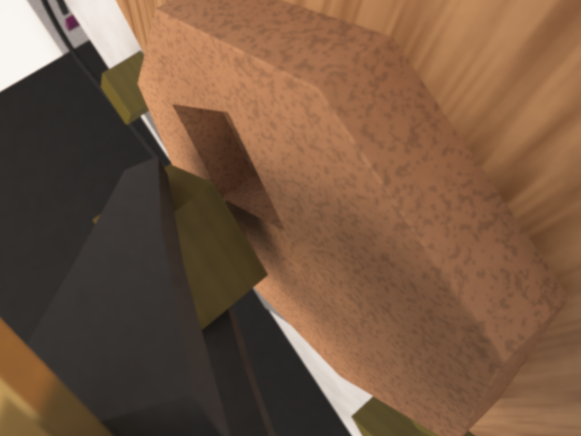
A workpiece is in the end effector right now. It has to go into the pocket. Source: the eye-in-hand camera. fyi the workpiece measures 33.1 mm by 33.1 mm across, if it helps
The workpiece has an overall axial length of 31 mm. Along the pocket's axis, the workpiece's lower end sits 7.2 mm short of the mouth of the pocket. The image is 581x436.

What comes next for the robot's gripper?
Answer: Move the workpiece 11.0 mm up in the image and 14.5 mm closer to the camera. Then push it straight in.
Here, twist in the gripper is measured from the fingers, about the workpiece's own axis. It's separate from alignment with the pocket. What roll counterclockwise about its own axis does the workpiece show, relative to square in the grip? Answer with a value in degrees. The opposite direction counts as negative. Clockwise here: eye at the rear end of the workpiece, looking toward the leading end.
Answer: 8
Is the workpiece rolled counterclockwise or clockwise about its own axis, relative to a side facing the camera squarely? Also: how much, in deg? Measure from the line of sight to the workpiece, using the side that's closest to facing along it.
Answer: Clockwise, 27°
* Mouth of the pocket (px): (224, 163)
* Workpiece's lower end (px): (216, 215)
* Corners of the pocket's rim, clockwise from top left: (171, 104), (228, 112), (285, 231), (222, 198)
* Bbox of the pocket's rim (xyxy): [171, 104, 285, 231]
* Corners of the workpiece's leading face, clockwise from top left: (170, 163), (213, 182), (268, 274), (217, 239)
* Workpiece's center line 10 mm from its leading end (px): (190, 235)
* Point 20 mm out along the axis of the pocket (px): (166, 203)
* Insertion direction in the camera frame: [0.80, -0.56, 0.21]
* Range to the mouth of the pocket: 12.5 cm
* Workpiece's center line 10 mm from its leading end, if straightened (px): (189, 234)
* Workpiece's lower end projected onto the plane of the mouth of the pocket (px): (234, 202)
